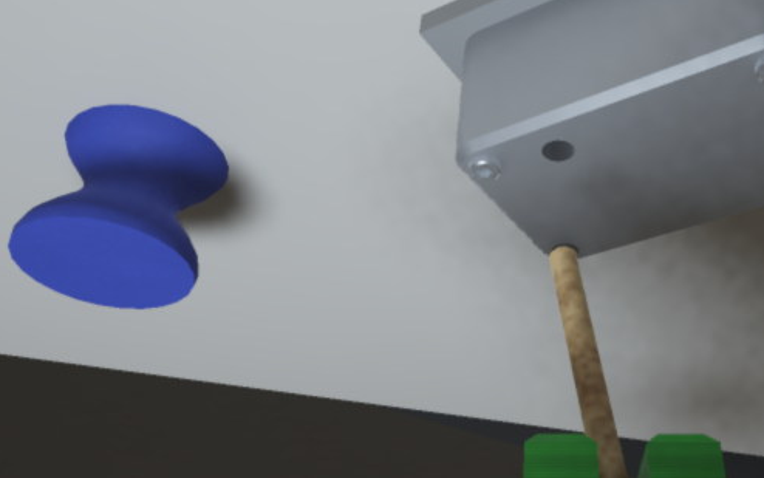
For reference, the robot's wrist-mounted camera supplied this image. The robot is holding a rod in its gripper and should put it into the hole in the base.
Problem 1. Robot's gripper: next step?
Tilt the rod's rear end 9 deg left, pivoting on its leading end. Move the rod 0.8 mm to the far side. Then push it straight in.

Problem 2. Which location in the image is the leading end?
(561, 251)

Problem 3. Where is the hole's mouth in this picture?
(558, 151)

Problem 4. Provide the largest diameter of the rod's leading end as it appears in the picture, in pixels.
18 px

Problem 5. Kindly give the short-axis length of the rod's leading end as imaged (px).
10 px

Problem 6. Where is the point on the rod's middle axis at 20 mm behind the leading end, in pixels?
(586, 368)

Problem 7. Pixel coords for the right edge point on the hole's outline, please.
(574, 150)

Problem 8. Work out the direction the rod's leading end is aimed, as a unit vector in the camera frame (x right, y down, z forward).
[-0.16, -0.73, 0.66]

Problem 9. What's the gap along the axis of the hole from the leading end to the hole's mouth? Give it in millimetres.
21.2 mm

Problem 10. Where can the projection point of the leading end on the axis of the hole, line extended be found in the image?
(560, 254)

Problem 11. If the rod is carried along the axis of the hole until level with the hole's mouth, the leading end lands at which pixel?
(559, 148)
